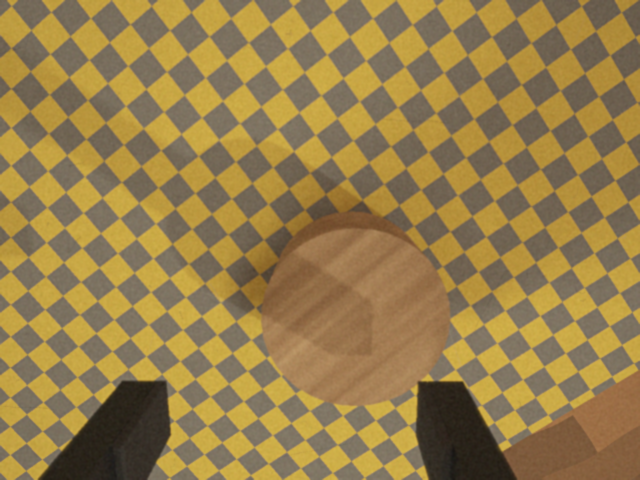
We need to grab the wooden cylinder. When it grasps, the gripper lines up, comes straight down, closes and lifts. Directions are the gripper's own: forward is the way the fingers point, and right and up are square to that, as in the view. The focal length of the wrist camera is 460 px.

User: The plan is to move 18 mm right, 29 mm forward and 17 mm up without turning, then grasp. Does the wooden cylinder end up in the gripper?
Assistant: Yes.

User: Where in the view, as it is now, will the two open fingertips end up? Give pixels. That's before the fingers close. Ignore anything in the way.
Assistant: (253, 306) and (458, 306)

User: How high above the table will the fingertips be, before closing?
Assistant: 19 mm
